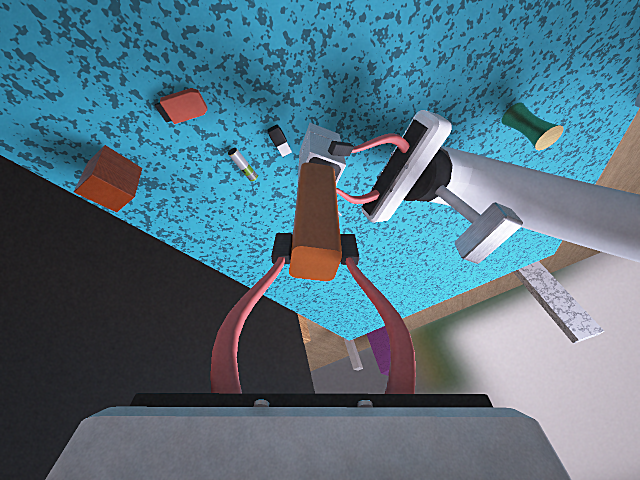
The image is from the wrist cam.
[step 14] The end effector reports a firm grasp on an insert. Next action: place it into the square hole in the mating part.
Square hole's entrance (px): (321, 175)
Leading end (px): (315, 179)
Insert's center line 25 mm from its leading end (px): (315, 195)
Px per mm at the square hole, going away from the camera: 1.0
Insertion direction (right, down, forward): [-0.03, -0.67, 0.74]
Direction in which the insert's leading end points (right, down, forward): [0.00, -0.69, 0.72]
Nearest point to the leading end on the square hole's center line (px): (321, 180)
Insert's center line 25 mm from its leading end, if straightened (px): (316, 194)
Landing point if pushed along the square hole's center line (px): (315, 173)

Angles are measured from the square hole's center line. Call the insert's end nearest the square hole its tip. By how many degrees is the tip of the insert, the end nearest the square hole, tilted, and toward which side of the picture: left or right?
2° to the right

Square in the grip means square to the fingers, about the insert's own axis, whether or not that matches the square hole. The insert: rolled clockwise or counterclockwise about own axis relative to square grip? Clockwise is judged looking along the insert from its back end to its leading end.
Clockwise

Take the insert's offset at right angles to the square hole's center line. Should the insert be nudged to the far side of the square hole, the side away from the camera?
Yes

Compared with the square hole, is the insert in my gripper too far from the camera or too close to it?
It's too close to the camera.

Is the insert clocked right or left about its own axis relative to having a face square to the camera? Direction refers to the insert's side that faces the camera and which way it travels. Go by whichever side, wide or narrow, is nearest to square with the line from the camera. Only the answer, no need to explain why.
Right

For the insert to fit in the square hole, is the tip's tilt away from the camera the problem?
No

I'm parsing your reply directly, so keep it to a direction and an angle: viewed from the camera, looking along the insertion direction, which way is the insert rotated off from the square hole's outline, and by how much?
counterclockwise 11°

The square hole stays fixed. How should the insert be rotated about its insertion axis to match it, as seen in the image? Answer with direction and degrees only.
clockwise 11 degrees
